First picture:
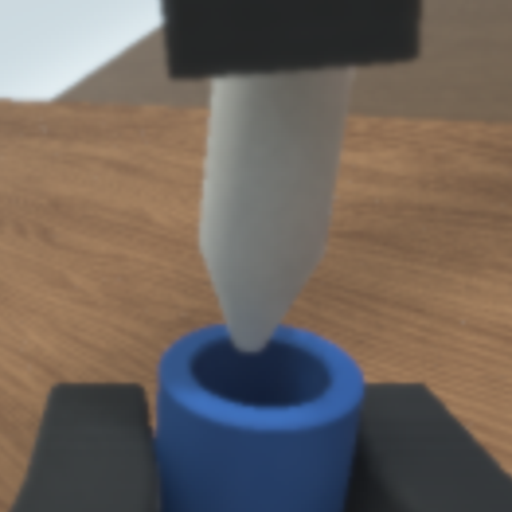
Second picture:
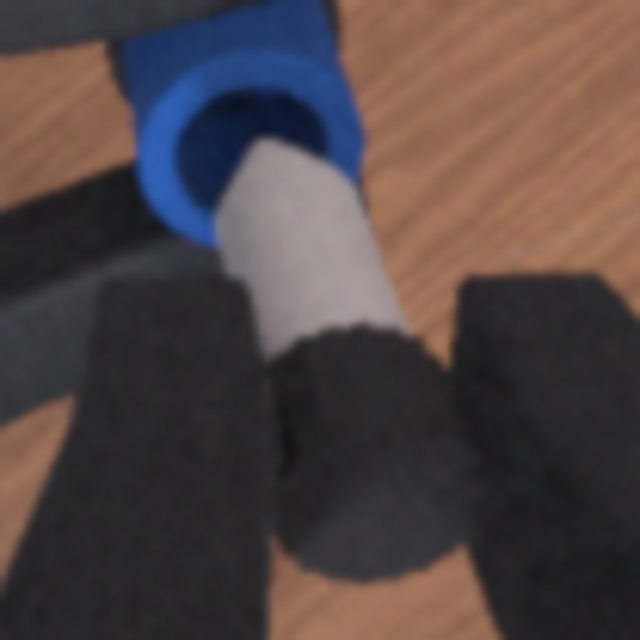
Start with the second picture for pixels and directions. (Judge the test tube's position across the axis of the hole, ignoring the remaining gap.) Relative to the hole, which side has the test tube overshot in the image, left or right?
Right
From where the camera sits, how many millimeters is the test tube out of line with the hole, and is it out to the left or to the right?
1.1 mm, to the right
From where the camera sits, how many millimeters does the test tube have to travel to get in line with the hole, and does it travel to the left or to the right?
1.1 mm, to the left
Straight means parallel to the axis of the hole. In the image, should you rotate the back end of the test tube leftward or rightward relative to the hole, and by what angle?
Leftward, 2°
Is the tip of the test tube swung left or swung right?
It's swung left.
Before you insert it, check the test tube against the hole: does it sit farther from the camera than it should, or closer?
Closer
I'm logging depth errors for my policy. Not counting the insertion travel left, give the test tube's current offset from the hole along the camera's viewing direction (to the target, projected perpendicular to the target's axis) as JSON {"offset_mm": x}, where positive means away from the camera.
{"offset_mm": -1.0}
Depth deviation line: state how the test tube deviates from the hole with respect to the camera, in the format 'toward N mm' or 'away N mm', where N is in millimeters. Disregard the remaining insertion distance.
toward 1.0 mm
